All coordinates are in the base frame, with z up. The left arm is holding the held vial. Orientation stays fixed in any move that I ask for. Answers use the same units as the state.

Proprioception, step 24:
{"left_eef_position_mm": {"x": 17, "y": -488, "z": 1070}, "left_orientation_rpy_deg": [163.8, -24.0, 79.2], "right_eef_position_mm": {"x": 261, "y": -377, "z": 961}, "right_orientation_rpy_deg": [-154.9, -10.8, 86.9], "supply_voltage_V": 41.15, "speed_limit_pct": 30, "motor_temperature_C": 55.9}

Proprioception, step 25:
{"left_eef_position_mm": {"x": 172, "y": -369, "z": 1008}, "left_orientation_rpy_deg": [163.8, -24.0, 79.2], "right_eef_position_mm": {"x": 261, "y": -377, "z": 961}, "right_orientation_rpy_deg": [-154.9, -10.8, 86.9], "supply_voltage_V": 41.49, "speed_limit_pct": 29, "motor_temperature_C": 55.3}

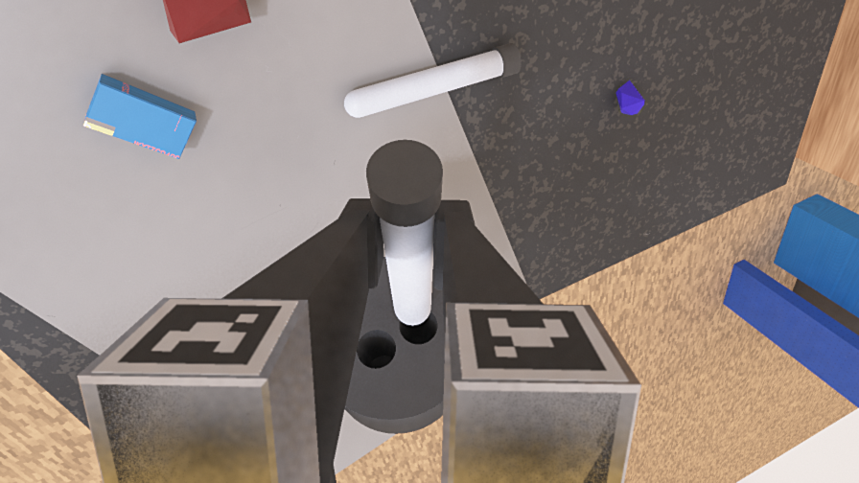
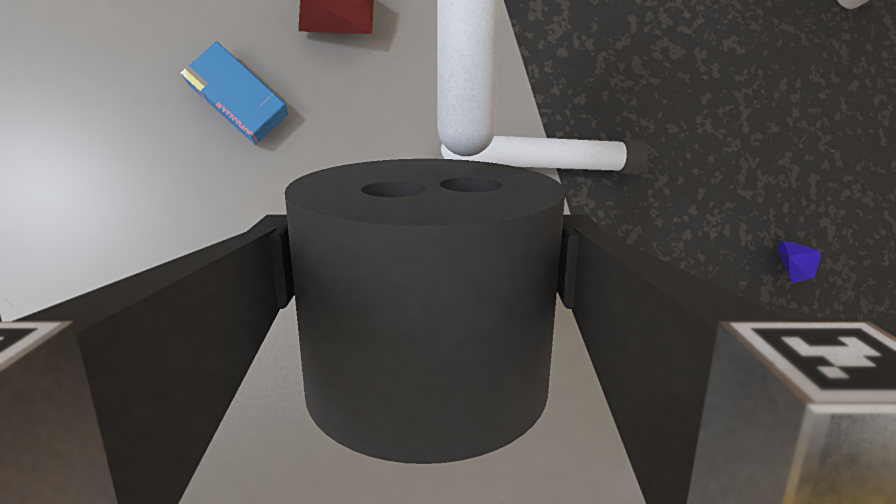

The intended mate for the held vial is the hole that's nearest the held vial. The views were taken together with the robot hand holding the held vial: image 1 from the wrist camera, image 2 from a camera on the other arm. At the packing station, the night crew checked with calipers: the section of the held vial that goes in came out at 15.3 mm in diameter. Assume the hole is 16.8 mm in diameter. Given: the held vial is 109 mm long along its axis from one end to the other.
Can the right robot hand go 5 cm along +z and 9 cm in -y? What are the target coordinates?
{"x": 261, "y": -467, "z": 1011}
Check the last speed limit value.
29%
